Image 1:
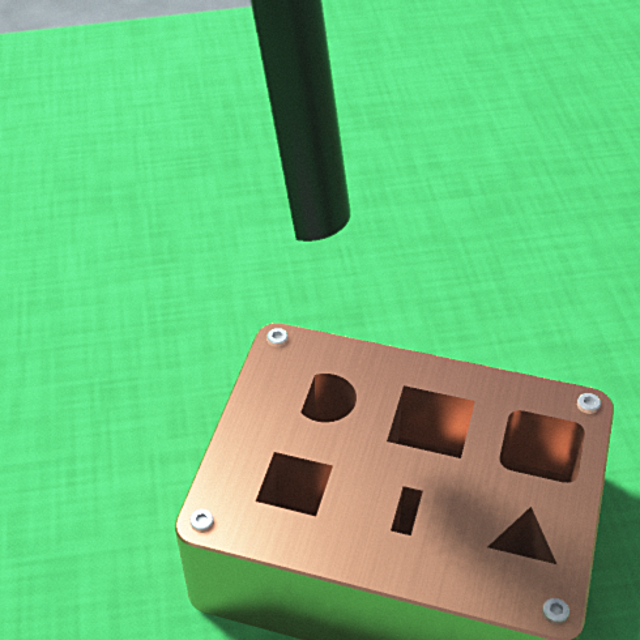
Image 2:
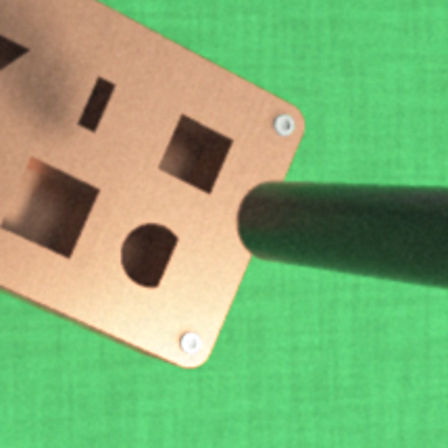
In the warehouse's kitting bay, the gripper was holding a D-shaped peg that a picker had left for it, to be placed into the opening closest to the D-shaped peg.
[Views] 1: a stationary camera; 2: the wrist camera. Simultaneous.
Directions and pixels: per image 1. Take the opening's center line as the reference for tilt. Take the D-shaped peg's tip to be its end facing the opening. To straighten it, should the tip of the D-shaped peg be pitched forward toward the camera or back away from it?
The tip should be pitched back away from the camera.
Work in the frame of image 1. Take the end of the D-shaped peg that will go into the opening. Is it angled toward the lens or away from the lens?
Toward the lens
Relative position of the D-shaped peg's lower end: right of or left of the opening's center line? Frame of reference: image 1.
Left
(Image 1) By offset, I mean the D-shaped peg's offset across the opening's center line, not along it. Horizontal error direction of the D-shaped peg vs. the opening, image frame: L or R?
L
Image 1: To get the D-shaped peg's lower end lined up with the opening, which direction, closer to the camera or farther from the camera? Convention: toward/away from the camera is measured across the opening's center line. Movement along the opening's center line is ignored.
Farther
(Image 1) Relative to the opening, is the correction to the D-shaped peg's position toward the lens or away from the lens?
Away from the lens
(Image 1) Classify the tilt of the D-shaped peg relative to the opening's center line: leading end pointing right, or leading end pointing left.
Right
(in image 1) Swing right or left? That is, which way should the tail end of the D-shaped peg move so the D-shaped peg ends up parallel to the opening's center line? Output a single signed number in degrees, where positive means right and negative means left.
+7
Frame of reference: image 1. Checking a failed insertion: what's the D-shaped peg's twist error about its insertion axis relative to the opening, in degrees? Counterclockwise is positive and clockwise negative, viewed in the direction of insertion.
24°
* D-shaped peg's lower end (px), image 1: [313, 216]
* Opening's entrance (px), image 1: [325, 397]
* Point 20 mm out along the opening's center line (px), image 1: [325, 337]
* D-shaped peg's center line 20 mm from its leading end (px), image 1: [296, 120]
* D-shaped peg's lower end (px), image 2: [272, 221]
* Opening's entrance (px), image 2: [152, 255]
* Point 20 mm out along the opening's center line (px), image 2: [181, 256]
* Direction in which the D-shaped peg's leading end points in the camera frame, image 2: [-0.40, -0.09, 0.91]
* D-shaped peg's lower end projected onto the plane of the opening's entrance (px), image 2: [165, 225]
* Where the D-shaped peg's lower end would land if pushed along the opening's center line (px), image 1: [315, 421]
